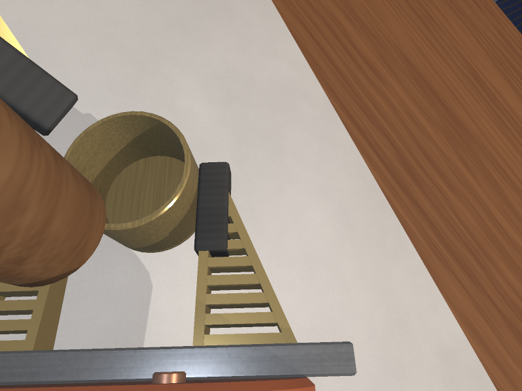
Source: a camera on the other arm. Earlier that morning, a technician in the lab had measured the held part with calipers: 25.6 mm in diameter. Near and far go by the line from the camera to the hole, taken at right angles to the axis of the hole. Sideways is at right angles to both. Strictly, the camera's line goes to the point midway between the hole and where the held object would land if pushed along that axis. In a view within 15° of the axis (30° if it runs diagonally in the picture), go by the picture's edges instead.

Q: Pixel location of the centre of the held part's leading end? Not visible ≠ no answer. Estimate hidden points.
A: (46, 226)
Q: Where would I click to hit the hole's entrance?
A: (124, 165)
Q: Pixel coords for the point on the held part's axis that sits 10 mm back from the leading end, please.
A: (16, 210)
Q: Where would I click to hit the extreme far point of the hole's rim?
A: (82, 136)
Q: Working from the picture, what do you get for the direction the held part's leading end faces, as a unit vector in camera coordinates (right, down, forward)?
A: [-0.01, 0.38, 0.93]
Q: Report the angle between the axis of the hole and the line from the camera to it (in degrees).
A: 34.3°
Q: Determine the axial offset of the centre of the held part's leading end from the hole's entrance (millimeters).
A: 1.1 mm
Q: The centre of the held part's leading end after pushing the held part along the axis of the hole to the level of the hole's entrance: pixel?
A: (49, 227)
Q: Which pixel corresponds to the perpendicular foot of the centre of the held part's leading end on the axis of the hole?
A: (122, 163)
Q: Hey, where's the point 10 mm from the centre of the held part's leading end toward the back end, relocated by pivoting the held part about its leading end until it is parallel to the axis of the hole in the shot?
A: (14, 211)
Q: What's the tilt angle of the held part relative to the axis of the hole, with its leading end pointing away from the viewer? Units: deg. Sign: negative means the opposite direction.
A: 1.2
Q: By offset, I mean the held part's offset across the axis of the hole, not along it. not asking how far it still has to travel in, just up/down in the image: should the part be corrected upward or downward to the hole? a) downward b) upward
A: b
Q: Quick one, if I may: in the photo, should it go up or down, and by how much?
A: Up, 20.4 mm
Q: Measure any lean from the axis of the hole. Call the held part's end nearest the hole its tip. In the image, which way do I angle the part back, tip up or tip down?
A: Tip up
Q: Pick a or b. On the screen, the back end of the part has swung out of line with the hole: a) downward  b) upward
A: b
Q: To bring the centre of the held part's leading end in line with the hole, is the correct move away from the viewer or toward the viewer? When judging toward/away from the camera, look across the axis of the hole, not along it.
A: Toward
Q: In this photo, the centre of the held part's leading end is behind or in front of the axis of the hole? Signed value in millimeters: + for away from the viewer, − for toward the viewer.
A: 3.5
